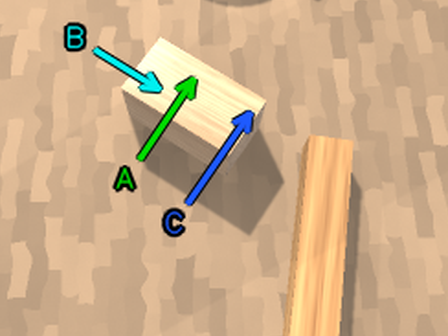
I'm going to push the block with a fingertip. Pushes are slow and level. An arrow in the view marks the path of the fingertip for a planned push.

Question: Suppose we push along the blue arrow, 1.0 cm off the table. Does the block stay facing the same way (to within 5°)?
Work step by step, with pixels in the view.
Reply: The push goes from (188, 202) to (249, 114).
In the view, it goes mostly up.
The center of mass is at (193, 108). Projected to the push's height, it's at (193, 113).
The push's line passes right of the center of mass.
Pushing up, right of the center of mass, turns it counterclockwise.
Answer: No.
